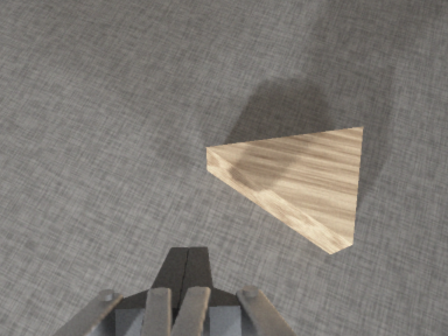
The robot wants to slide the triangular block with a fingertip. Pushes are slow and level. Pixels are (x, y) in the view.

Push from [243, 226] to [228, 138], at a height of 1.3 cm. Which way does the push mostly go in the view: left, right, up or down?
up

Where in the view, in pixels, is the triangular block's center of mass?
[298, 180]

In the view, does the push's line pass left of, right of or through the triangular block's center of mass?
Left of it

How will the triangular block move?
It slides, and turns clockwise by about 30° (seen from above).
